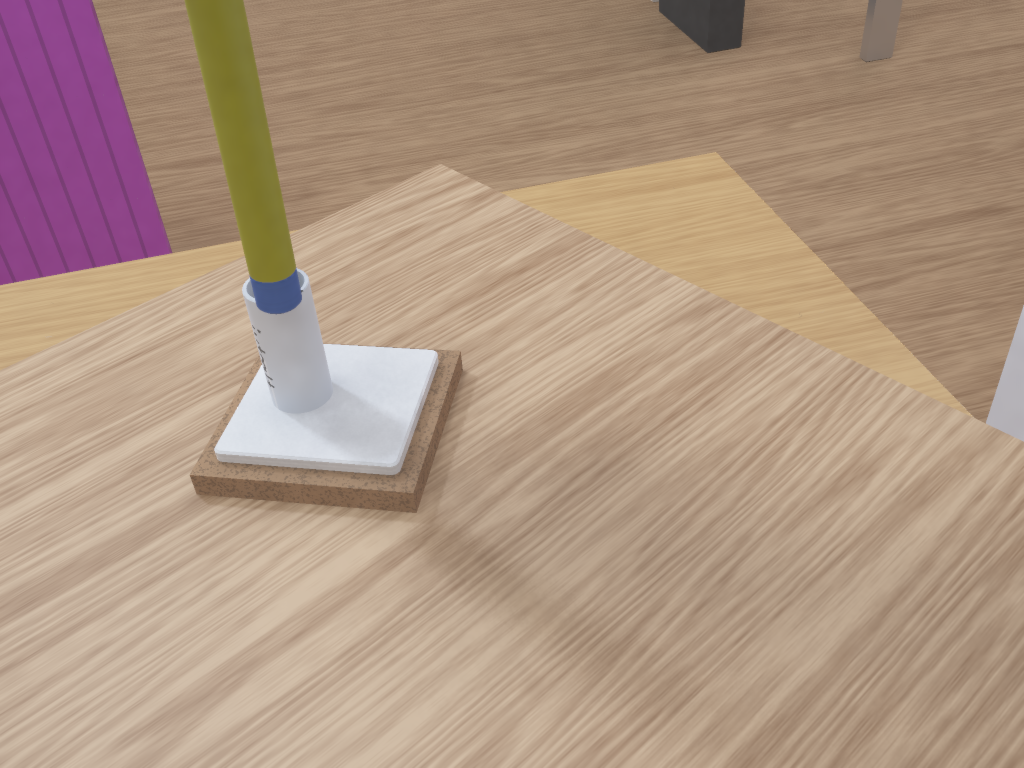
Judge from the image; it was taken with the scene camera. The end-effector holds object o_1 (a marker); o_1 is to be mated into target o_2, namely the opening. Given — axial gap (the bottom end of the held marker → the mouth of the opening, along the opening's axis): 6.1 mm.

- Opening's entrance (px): (275, 283)
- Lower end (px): (279, 302)
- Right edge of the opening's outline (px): (304, 277)
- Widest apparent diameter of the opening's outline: 59 px
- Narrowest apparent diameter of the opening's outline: 31 px
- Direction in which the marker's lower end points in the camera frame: [0.03, 0.76, 0.65]
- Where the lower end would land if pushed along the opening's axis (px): (283, 316)
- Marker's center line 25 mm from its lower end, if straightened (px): (264, 239)

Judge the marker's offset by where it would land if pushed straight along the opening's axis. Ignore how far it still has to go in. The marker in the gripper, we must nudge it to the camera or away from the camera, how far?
Away from the camera, 21.9 mm.

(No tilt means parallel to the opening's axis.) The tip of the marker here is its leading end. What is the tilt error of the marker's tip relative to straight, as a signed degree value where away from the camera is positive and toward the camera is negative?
+2°

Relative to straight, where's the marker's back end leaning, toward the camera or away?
It's leaning toward the camera.

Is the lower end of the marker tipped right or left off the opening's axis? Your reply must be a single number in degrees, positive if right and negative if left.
-1
